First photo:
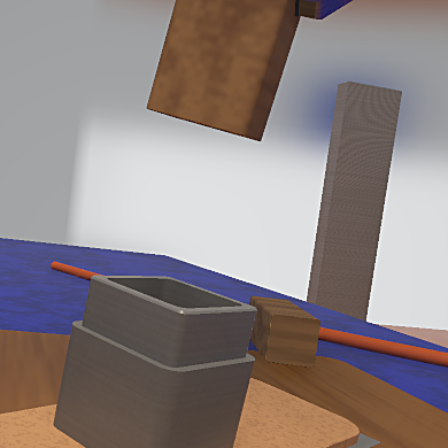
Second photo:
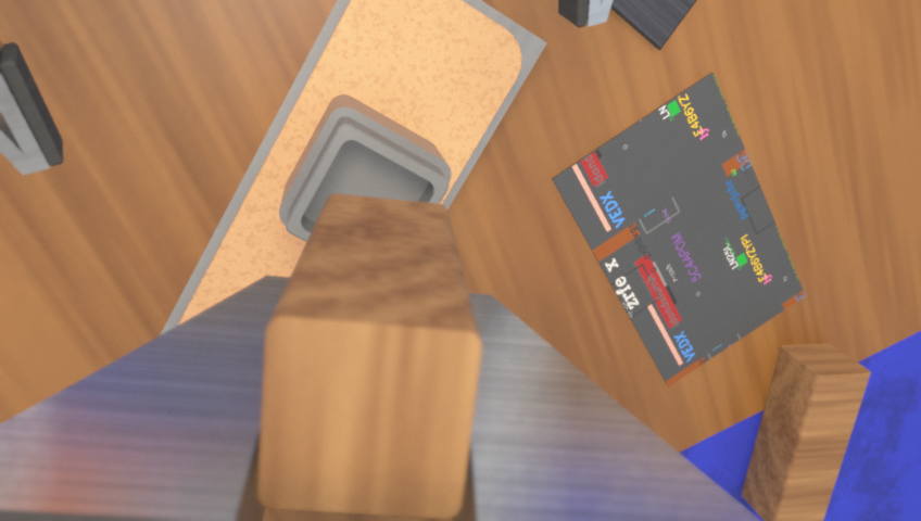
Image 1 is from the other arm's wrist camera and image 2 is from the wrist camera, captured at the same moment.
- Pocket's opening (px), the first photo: [174, 291]
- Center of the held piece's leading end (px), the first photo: [205, 126]
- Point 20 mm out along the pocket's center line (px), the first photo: [195, 198]
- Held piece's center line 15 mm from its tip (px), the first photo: [228, 51]
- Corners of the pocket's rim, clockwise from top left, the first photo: [102, 277], [169, 278], [246, 305], [182, 308]
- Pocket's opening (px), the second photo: [368, 206]
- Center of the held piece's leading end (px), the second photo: [382, 256]
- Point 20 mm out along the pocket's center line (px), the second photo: [372, 232]
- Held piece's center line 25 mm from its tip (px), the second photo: [378, 304]
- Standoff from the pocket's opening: 3.48 cm
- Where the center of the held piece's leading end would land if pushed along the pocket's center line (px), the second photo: [373, 205]
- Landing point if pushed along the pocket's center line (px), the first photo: [169, 290]
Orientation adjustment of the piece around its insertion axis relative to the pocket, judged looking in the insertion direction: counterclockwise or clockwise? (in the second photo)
clockwise
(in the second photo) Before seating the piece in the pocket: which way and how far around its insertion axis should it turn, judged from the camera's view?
clockwise 24°
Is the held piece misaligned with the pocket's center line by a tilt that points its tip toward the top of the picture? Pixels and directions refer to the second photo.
No
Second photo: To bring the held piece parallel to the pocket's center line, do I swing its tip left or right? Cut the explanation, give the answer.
Left
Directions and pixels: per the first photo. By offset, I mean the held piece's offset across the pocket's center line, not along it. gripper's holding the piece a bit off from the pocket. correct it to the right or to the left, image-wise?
to the right
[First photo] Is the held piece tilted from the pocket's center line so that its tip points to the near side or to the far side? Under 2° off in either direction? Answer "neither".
Far side
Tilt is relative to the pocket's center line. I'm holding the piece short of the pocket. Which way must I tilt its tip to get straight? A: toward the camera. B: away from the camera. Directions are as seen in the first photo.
A
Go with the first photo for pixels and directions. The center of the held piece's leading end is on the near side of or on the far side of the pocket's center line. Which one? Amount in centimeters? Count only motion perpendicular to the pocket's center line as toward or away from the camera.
0.01 cm to the far side
